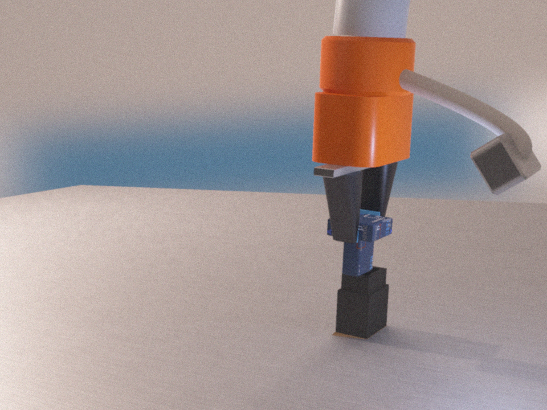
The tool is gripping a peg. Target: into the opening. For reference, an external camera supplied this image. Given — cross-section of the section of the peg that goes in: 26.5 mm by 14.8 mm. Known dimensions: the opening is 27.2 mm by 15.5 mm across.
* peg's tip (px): (357, 272)
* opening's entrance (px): (364, 270)
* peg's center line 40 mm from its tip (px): (360, 221)
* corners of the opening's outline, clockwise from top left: (348, 272), (362, 265), (380, 268), (366, 276)
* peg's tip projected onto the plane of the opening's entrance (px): (356, 277)
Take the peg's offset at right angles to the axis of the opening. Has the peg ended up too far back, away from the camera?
No
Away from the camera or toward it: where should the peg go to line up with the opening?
Away from it
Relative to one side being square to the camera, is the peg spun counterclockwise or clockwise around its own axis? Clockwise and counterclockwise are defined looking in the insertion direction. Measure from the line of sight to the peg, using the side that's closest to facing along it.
clockwise
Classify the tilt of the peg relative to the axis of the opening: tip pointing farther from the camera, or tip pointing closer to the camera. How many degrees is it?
closer, 1°
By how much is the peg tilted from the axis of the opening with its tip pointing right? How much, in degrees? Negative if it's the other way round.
-1
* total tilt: 1°
